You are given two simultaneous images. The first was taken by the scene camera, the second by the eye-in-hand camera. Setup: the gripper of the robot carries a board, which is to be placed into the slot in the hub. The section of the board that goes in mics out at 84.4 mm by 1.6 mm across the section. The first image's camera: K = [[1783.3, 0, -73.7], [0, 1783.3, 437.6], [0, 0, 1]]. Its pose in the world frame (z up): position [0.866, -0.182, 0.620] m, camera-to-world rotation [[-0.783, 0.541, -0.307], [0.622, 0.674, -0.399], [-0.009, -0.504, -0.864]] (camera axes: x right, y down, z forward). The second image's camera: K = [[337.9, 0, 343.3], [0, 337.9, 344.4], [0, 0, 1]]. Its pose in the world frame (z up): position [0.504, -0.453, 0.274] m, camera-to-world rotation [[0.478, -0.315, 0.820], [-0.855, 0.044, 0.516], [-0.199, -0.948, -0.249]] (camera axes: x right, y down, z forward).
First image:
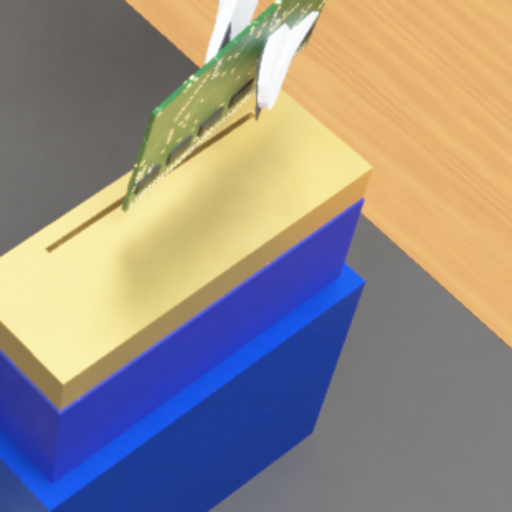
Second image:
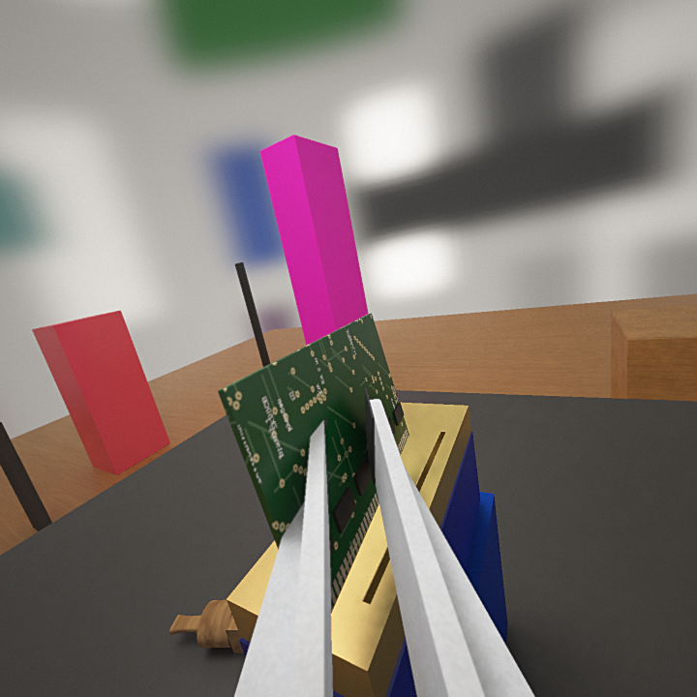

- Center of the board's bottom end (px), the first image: (215, 125)
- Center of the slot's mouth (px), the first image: (152, 179)
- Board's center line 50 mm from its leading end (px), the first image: (252, 30)
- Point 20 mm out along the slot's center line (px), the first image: (159, 137)
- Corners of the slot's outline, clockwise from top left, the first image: (48, 245), (247, 112), (252, 117), (52, 250)
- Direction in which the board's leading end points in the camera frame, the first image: [-0.05, 0.37, 0.93]
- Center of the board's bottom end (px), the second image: (378, 501)
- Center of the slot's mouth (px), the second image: (415, 492)
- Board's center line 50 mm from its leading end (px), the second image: (327, 349)
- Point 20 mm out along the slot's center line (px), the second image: (407, 444)
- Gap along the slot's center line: 12.8 mm
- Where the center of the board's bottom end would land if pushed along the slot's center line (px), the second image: (385, 534)
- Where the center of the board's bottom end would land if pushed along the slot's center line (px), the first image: (210, 153)
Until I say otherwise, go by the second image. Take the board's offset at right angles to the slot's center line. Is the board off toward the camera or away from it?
toward
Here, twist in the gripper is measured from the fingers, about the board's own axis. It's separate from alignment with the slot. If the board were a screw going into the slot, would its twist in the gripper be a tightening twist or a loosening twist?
It would be a tightening twist of 26 degrees.
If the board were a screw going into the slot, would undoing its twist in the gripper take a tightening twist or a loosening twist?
It would take a loosening twist of 26 degrees.
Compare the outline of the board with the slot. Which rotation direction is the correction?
Clockwise
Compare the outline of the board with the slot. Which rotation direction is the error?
Counterclockwise
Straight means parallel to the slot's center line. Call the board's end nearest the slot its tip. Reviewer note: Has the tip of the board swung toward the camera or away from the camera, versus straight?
The tip has swung 7° toward the camera.
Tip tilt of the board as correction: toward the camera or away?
As correction, the tip should be tilted 7° away from the camera.
